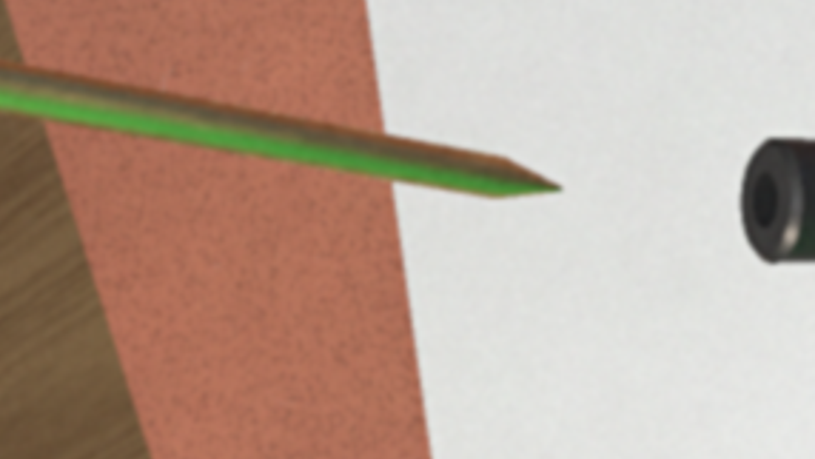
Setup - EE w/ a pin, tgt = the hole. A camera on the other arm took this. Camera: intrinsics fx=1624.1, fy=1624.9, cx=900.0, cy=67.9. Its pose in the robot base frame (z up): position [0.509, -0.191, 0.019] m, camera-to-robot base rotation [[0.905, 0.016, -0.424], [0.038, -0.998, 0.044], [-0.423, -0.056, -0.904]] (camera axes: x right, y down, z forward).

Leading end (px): [562, 189]
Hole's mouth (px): [764, 200]
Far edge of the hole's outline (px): [752, 199]
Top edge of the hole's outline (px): [765, 171]
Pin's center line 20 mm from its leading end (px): [142, 112]
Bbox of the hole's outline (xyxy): [752, 172, 778, 228]
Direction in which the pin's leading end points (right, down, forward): [0.81, 0.21, 0.55]
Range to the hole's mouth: 8.7 cm
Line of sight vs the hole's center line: 62.7 degrees
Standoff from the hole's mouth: 10.4 mm
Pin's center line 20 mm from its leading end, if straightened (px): [130, 181]
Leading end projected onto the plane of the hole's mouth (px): [745, 192]

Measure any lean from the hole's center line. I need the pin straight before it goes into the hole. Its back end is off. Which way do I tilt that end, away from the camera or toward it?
Away from the camera.

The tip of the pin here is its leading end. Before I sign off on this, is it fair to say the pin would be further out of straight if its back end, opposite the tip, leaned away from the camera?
No

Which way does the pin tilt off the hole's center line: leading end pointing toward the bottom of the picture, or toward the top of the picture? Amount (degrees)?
Down, 8.8 degrees

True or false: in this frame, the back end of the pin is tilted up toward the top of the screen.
True

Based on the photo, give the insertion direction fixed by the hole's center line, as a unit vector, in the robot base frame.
[0.54, 0.00, -0.84]

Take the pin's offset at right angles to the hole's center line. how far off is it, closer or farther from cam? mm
farther, 2.3 mm
